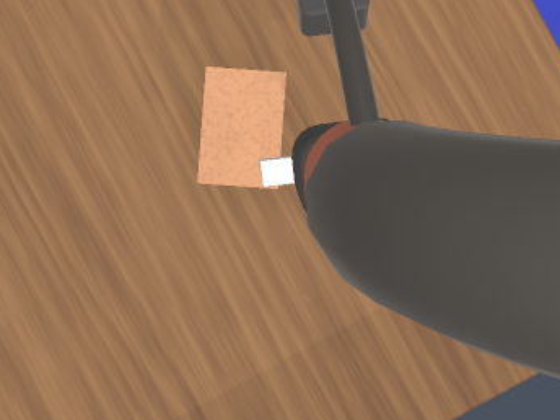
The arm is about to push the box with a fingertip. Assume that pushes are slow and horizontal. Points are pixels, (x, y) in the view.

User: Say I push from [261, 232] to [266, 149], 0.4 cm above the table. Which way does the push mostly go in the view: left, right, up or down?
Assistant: up

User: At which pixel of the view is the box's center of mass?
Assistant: [243, 130]

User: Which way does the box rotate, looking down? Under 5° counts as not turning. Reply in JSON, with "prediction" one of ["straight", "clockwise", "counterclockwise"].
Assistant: {"prediction": "counterclockwise"}
